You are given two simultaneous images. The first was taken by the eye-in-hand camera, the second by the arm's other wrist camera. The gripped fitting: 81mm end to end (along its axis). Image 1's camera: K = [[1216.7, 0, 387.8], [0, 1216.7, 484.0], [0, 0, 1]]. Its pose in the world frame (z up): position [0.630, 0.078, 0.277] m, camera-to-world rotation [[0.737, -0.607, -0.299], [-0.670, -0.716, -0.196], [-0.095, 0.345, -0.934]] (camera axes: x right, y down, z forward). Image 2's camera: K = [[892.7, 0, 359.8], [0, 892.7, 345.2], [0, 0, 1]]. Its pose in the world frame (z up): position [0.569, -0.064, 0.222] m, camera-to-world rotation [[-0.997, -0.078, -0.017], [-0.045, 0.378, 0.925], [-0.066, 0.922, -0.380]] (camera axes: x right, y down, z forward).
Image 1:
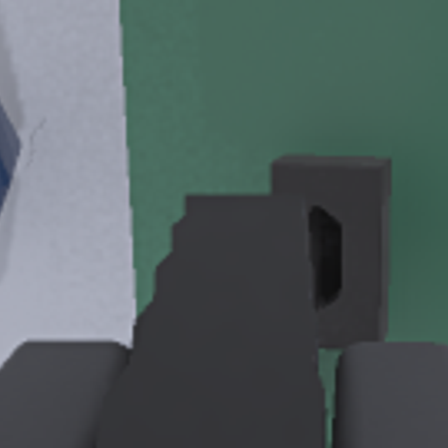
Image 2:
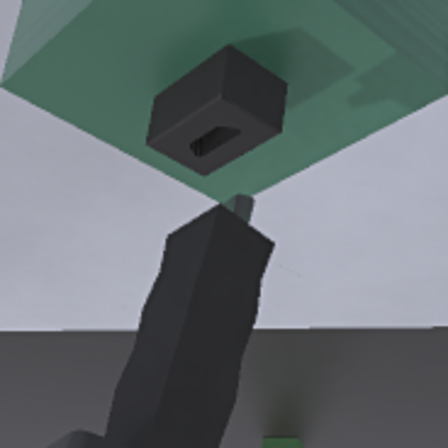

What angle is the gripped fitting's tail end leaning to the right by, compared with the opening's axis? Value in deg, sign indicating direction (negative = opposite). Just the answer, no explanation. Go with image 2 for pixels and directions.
-7

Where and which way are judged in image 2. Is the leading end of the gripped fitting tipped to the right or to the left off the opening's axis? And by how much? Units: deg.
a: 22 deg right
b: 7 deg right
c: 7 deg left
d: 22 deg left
b

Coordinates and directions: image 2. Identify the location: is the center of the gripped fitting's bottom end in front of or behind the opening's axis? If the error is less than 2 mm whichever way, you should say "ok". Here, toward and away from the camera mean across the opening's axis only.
Behind

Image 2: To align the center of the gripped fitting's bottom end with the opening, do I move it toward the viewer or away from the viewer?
Toward

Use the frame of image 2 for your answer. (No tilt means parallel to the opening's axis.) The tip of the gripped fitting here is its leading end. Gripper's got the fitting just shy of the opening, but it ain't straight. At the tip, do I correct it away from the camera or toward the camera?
Toward

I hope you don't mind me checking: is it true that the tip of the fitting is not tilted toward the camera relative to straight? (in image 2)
Yes

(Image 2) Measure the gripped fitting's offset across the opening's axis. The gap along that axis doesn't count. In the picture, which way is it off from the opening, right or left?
right

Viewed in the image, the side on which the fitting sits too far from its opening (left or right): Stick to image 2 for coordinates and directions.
Right
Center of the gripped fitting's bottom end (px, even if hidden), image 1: [249, 249]
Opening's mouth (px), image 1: [325, 259]
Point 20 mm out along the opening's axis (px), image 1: [299, 291]
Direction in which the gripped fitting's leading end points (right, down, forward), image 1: [-0.08, -0.40, 0.91]
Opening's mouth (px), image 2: [212, 140]
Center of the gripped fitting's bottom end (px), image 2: [231, 204]
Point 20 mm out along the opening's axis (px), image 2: [197, 236]
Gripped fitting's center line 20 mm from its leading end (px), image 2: [205, 291]
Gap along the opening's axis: 8.9 mm
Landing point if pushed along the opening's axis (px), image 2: [236, 164]
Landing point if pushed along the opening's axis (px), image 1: [263, 237]

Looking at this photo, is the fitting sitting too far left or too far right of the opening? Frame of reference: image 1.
It's sitting too far left.

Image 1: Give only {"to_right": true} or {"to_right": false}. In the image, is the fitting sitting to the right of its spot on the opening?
{"to_right": false}

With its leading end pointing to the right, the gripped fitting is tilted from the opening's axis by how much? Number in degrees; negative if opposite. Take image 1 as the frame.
-10

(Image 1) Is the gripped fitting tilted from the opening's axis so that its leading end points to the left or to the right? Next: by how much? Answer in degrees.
10 deg left
